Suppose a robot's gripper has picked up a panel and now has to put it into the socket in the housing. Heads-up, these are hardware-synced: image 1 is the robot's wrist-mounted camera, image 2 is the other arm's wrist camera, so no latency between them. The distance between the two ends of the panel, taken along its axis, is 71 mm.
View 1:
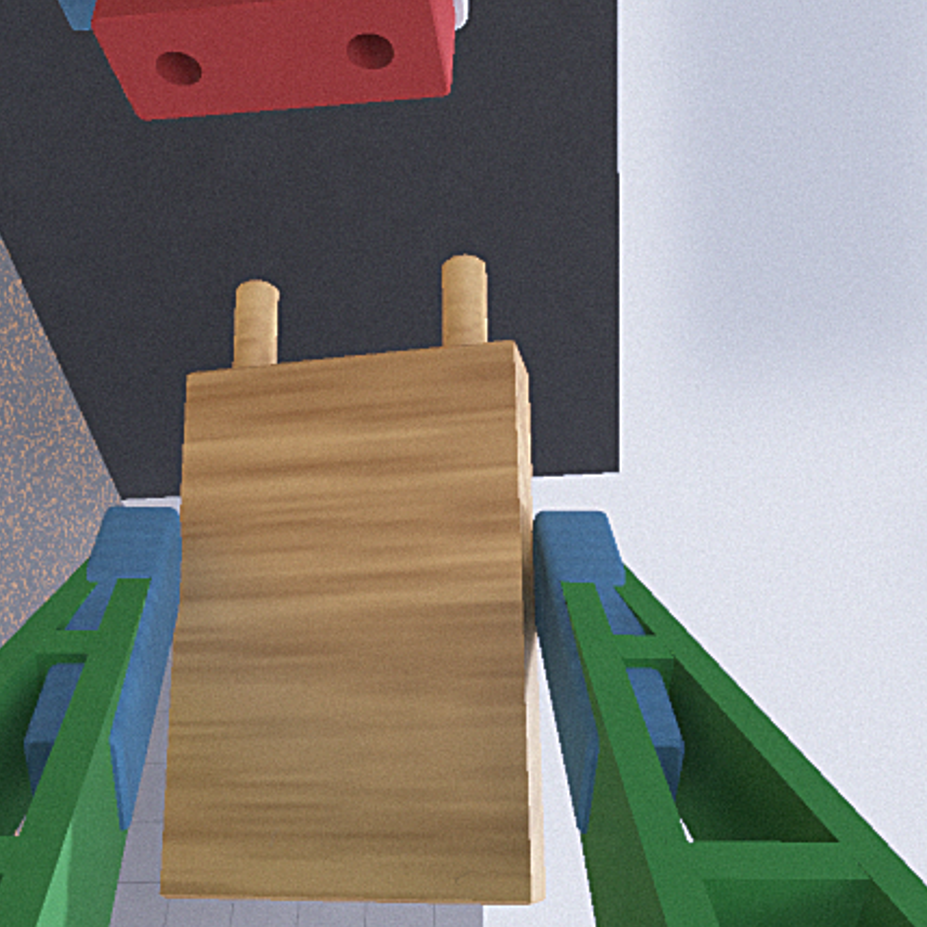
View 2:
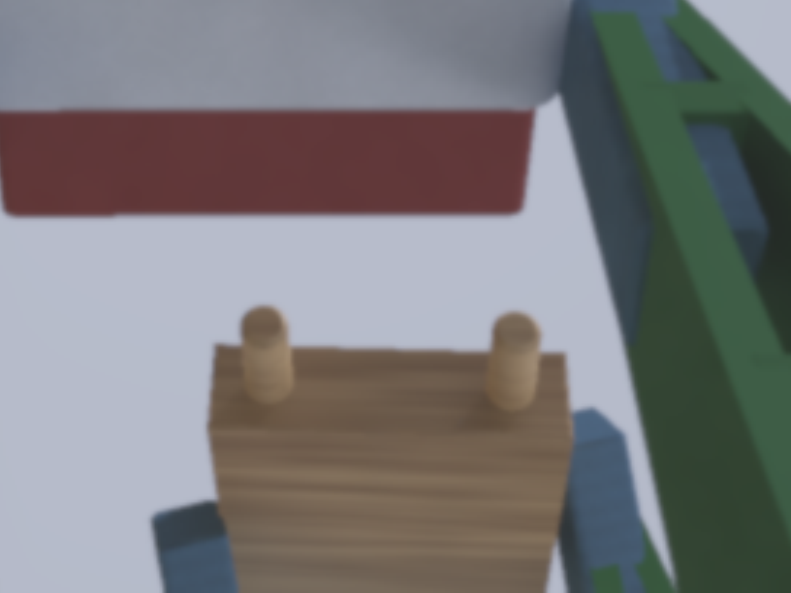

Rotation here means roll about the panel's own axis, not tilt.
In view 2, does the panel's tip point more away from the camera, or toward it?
Toward
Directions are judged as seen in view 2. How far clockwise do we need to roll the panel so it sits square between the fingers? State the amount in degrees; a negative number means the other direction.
-16
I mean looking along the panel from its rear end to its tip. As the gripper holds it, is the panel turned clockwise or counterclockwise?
Counterclockwise
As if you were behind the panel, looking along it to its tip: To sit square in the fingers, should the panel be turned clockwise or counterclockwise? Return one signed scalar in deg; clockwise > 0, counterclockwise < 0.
16
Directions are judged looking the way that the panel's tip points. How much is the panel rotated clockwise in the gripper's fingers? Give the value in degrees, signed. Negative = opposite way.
-16
